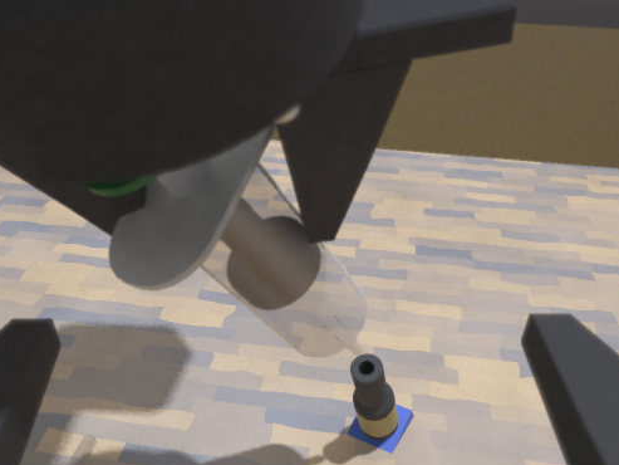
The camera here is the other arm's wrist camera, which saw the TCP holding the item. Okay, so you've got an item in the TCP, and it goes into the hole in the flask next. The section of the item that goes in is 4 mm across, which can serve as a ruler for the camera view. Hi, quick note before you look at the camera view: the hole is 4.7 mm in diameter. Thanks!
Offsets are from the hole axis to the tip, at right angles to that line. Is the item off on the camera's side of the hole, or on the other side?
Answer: the other side
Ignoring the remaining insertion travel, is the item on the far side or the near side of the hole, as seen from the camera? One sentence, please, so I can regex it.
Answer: It is on the far side.
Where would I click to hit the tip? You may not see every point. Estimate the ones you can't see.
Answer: x=357, y=350
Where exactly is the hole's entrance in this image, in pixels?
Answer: x=366, y=367
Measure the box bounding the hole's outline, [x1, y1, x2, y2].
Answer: [358, 360, 374, 375]
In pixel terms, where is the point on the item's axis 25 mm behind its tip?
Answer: x=319, y=310
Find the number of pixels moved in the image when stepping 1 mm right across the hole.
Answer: 3.4
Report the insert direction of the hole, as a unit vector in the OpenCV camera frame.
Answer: [0.21, 0.47, 0.86]
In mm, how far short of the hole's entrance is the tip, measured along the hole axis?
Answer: 11.1 mm
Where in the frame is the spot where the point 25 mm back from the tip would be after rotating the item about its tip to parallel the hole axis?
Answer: x=346, y=305
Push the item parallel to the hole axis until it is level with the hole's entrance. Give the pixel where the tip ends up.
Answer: x=361, y=366
